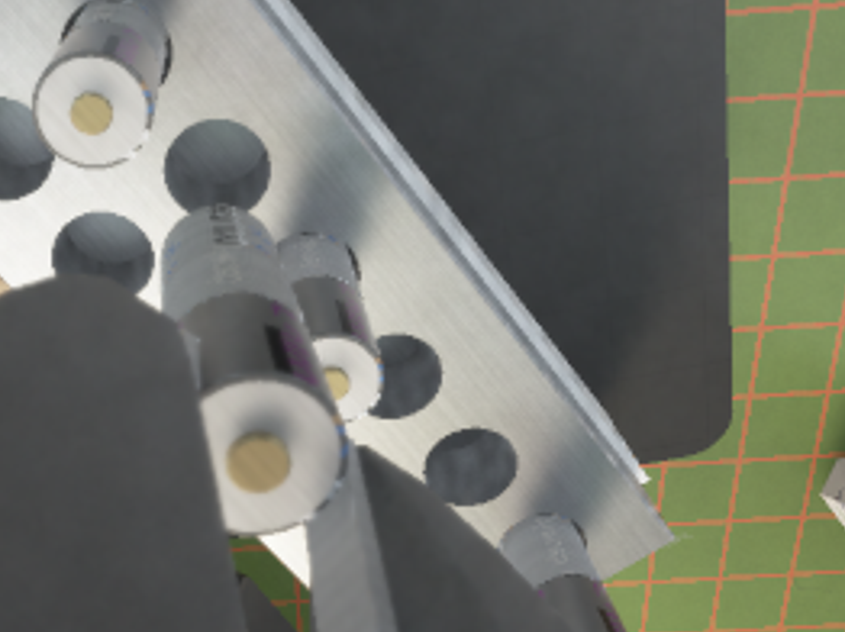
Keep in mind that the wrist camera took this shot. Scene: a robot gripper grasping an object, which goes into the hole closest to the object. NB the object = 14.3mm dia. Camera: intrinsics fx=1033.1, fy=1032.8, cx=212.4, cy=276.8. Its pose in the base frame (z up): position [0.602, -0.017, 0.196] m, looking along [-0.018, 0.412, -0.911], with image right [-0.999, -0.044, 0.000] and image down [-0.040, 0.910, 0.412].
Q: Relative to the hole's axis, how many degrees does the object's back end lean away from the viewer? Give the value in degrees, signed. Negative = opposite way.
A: -6
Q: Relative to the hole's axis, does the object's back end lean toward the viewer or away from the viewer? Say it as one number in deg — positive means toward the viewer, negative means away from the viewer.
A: 6
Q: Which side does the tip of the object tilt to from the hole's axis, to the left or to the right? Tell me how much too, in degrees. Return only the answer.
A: 3° left
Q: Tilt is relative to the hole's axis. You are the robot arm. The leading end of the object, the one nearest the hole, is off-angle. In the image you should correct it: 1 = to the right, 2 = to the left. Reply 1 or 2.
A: 1
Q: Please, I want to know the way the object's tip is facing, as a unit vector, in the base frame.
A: [0.05, 0.10, -0.99]
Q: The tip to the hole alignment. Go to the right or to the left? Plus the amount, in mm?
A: 0.0 mm
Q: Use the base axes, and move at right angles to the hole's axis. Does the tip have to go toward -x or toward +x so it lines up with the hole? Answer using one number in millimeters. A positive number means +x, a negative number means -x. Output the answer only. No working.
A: 0.0
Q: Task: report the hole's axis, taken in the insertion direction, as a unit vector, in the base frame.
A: [0.00, 0.00, -1.00]
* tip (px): (218, 260)
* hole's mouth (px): (217, 171)
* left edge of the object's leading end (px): (160, 262)
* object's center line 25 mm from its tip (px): (233, 336)
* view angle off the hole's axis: 18°
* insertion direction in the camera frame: [0.00, -0.41, 0.91]
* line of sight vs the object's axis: 18°
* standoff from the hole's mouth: 34.6 mm
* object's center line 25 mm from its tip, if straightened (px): (219, 360)
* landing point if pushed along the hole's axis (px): (217, 170)
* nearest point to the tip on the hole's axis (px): (218, 261)
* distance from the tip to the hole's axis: 0.1 mm
